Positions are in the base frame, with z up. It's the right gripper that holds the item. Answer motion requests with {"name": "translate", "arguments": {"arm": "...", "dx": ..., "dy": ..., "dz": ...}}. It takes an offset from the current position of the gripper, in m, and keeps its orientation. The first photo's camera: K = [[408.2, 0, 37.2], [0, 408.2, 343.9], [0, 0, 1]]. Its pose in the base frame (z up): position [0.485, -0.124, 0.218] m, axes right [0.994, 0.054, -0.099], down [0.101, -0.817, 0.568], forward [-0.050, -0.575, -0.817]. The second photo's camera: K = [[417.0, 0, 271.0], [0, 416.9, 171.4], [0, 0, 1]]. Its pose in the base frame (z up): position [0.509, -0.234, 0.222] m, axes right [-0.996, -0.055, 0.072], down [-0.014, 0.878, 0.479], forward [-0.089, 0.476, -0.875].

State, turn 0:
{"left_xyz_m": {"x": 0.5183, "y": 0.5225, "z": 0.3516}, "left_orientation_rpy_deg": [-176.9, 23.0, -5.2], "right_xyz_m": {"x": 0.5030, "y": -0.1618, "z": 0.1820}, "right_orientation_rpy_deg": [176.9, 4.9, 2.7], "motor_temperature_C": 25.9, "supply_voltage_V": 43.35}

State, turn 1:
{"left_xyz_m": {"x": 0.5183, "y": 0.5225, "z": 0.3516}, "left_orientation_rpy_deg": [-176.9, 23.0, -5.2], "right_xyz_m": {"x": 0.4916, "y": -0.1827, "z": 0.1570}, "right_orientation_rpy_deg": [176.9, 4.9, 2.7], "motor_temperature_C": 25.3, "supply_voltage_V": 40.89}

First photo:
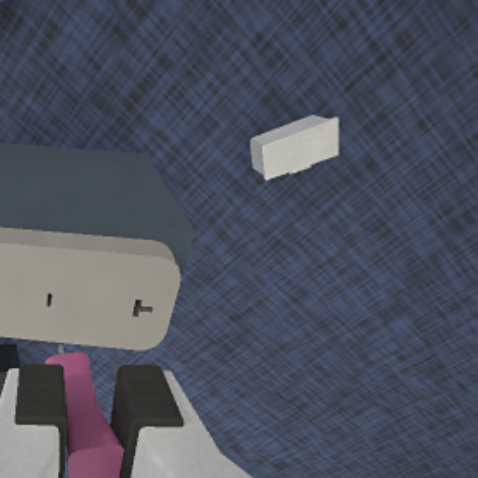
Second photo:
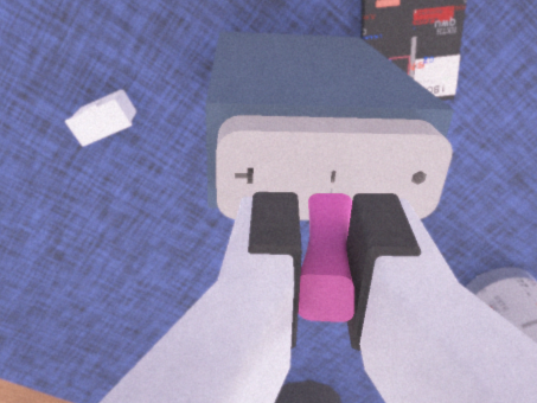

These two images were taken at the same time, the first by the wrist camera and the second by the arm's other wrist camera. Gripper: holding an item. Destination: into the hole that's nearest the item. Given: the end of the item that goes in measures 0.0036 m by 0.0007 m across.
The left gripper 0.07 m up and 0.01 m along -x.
{"name": "translate", "arguments": {"arm": "left", "dx": -0.0100, "dy": 0.0000, "dz": 0.0700}}
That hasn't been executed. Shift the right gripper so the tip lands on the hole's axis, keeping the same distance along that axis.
{"name": "translate", "arguments": {"arm": "right", "dx": -0.0043, "dy": 0.0044, "dz": 0.0000}}
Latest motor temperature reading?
25.3 C
